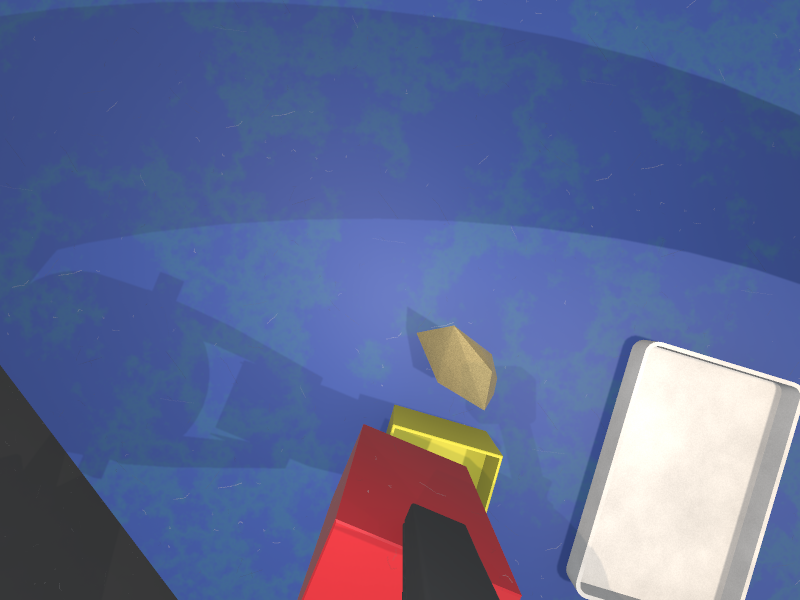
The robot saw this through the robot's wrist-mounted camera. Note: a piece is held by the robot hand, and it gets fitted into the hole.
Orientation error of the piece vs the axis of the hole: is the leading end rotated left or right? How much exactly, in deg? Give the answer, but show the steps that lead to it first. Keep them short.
Leading end at (399,482)
50 mm back along its center line: (399,550)
If it were straight, that would be at (398,551)
The difference has a component of 1.4 px right
At about 2.83 px/mm, that's 1.4 / 2.83 = 0.5 mm
Its tail end leans asin(0.5 / 50) = 1° that way, so its leading end points left
Final answer: Left, 1 degree
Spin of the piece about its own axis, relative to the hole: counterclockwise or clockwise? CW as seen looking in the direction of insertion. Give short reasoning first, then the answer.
Across its leading end, its midline runs from (348,461) to (449,503)
Matched to the hole, that would run from (346,467) to (451,497)
So it's rolled about 6° clockwise
Final answer: Clockwise
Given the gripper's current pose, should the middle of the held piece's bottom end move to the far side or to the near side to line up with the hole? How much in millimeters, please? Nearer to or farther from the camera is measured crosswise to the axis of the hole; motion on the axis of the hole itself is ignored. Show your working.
Leading end at (399,482), hole at (436,481)
Gap along the axis ≈ 5.6 mm
Pushed straight in, it lands at (399,476)
Its miss has a component of 8.3 px to the near side
Scale that way ≈ 1.97 px/mm
Offset = 8.3 / 1.97 = 4.2 mm
Final answer: Far side, 4.2 mm
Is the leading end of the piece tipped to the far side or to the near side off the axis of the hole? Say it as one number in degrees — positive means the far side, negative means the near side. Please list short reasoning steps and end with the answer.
If it were straight, the piece would be seen about 26° from end-on
It's seen about 26° from end-on
Its tail end leans 26 - 26 = 0°
Final answer: 0
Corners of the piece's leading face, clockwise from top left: (364,424), (464,466), (434,539), (333,497)
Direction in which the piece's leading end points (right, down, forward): [-0.02, 0.01, 1.00]
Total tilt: 1 degree
